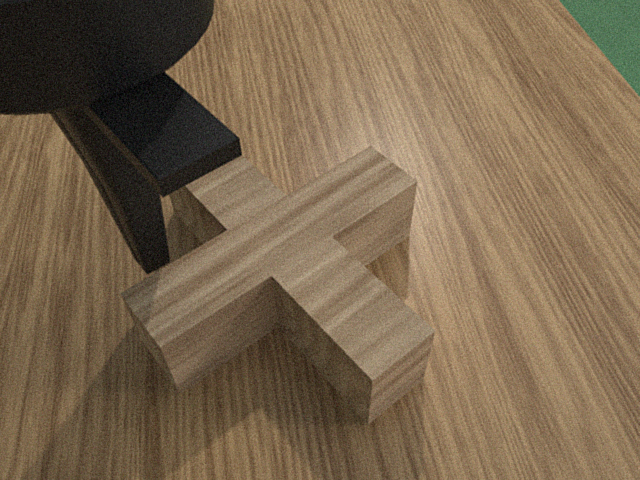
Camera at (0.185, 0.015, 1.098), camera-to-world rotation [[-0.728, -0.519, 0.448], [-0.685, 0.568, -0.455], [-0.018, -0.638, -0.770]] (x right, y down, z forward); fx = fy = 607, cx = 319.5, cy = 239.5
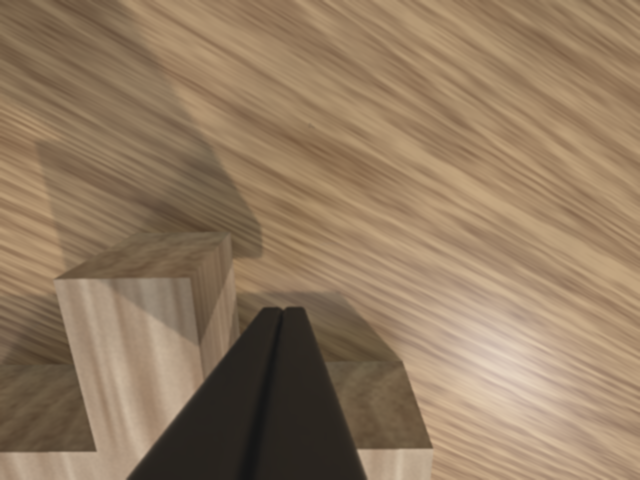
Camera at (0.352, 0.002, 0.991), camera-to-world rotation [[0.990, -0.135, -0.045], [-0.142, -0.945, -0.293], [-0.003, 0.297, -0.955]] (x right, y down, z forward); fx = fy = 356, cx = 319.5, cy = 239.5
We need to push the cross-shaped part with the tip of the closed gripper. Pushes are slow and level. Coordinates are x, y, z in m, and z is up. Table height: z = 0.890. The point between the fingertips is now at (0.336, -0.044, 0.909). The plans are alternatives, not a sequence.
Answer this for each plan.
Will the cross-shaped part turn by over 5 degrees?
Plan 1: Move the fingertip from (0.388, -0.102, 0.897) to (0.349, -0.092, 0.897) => No.
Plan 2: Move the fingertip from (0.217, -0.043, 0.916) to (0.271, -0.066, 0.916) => Yes.
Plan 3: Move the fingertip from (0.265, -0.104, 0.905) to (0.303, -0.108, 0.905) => Yes.
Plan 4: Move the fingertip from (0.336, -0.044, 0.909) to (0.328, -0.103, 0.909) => Yes.
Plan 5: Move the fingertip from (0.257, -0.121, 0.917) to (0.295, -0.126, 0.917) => Yes.
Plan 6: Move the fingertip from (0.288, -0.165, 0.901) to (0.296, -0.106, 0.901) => No.
